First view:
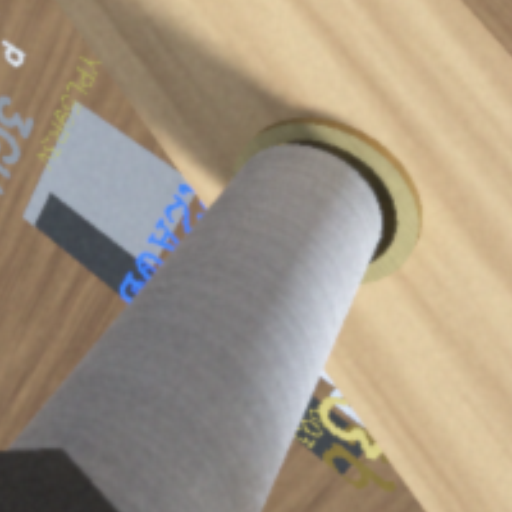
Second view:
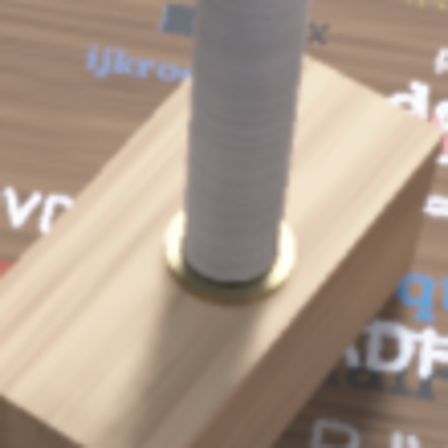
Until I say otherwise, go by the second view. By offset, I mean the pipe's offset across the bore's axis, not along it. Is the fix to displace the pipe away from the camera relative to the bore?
Yes

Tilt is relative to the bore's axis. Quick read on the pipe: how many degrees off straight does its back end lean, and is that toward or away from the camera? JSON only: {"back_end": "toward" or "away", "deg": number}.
{"back_end": "away", "deg": 2}

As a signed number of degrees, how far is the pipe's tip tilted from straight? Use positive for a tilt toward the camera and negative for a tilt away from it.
+2°
